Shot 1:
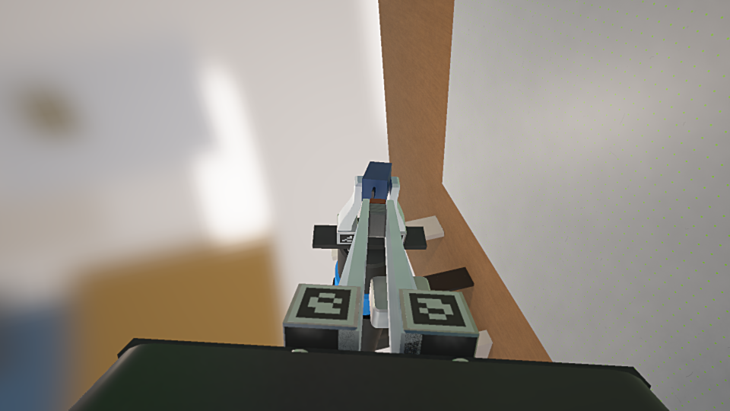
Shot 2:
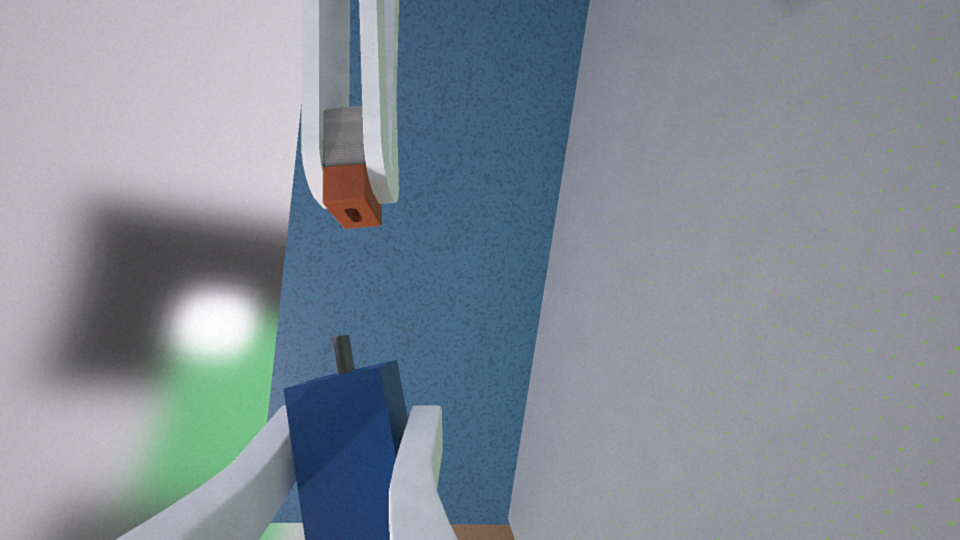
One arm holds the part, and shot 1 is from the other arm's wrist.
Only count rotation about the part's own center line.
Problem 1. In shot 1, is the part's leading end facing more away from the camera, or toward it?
Toward
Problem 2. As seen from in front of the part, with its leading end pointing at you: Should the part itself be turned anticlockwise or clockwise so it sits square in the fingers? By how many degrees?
2° clockwise
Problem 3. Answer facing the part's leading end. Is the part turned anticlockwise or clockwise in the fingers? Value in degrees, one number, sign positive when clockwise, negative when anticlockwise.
-2
